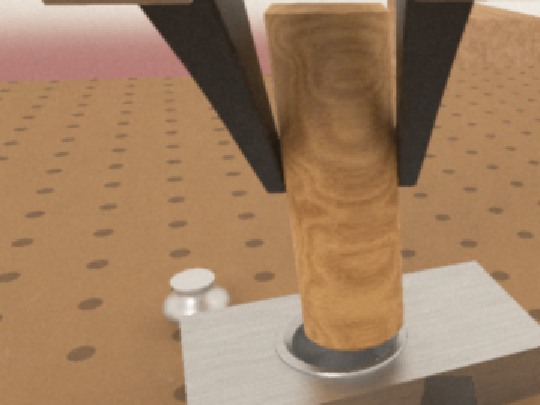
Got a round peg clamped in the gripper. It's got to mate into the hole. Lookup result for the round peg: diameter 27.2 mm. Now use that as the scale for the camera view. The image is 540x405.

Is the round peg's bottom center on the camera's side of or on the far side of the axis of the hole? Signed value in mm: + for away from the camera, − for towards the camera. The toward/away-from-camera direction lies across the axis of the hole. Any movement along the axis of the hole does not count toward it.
-3.5

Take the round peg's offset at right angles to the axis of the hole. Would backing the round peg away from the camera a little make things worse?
No

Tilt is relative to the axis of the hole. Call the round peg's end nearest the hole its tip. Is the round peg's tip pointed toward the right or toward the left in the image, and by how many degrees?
Toward the right, 3°

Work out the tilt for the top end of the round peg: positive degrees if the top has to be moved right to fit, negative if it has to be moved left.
+3°

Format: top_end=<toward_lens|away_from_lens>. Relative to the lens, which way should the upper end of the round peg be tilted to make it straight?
top_end=toward_lens

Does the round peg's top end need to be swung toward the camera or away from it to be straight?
The top end needs to be swung toward the camera.
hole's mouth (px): (342, 331)
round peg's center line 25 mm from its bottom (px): (348, 244)
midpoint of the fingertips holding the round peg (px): (342, 178)
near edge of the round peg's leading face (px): (356, 350)
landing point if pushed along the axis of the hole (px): (355, 338)
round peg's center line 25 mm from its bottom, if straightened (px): (352, 247)
